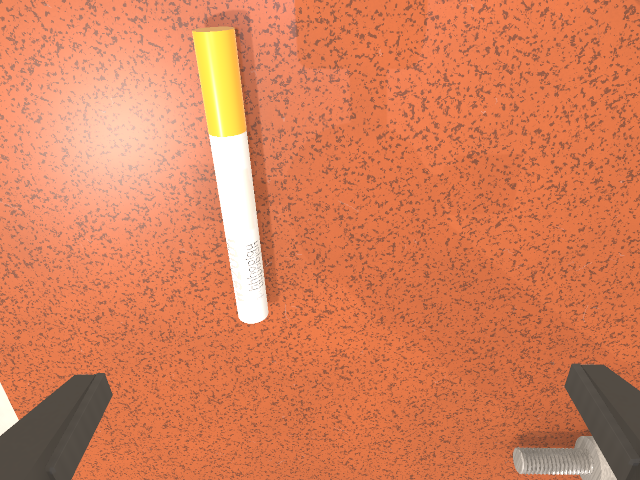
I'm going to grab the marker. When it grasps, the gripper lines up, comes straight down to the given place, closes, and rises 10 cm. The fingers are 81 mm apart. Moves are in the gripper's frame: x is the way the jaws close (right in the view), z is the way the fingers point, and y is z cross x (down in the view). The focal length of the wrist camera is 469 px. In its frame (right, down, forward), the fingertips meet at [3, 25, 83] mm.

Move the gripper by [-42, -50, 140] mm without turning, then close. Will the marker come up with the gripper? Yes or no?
No

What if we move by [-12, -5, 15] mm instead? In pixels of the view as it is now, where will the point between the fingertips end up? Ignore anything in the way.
[273, 304]

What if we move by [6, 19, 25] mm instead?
[359, 354]

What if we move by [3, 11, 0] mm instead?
[350, 418]

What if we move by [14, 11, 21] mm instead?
[398, 340]

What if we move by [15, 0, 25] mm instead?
[403, 293]

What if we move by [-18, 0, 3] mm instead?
[239, 366]

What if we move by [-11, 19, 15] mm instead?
[286, 389]
